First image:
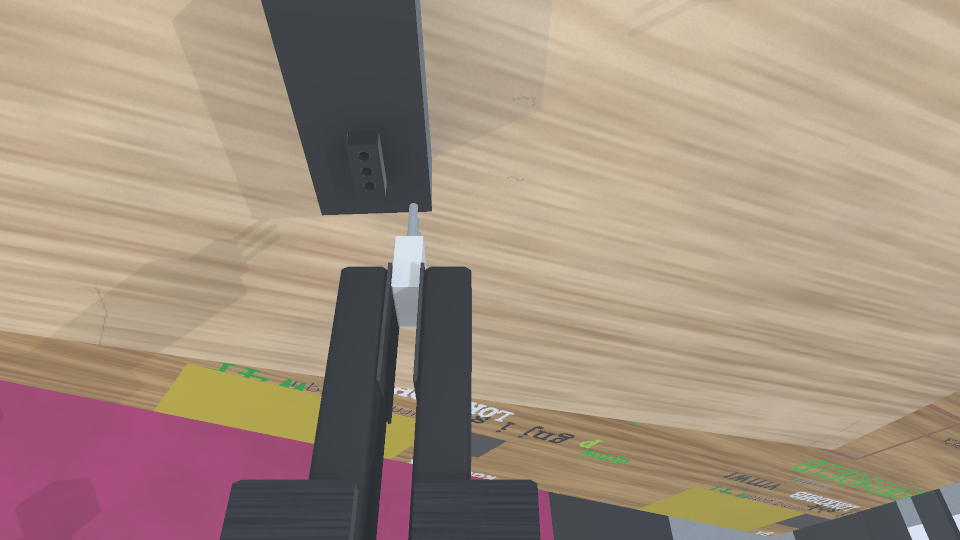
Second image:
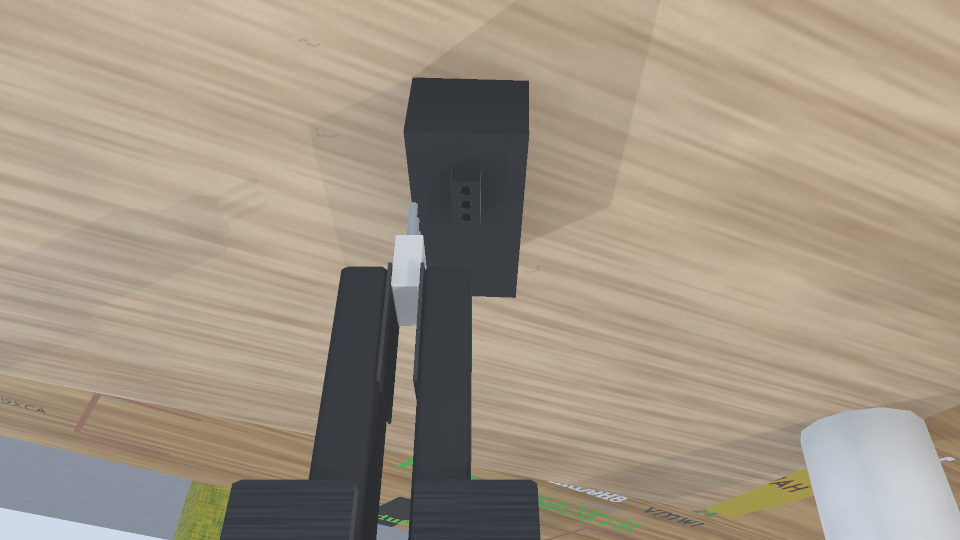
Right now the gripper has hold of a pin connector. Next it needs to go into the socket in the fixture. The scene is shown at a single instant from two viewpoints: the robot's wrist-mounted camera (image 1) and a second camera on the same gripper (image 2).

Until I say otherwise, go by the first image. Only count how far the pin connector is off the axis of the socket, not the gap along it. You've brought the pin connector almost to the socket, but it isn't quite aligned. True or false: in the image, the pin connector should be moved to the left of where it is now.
True
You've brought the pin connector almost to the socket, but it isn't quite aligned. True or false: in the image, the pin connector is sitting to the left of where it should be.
False
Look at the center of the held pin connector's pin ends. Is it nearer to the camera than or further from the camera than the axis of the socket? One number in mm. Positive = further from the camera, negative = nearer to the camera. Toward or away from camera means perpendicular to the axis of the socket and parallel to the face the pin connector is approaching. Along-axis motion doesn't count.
4.4
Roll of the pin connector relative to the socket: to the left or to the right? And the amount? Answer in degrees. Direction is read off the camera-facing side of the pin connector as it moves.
0°
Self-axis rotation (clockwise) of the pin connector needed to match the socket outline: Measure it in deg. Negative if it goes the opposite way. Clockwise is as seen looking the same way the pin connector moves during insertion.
0
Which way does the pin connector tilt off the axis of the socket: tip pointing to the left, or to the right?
Right
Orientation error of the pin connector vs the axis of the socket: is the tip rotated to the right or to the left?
Right
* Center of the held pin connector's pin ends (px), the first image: (415, 220)
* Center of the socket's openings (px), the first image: (366, 172)
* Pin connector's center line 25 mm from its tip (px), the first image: (408, 305)
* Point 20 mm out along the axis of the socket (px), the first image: (361, 235)
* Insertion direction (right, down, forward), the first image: [-0.05, -0.80, 0.60]
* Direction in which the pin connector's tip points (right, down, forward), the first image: [0.00, -0.80, 0.60]
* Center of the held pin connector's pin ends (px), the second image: (415, 219)
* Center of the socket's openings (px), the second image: (465, 205)
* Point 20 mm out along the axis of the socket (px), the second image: (461, 266)
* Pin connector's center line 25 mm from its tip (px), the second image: (408, 304)
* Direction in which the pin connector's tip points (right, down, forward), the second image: [0.00, -0.80, 0.60]
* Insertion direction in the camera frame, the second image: [0.05, -0.80, 0.60]
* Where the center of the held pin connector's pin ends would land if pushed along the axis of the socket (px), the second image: (419, 187)
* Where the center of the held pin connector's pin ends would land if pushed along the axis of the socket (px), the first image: (415, 188)
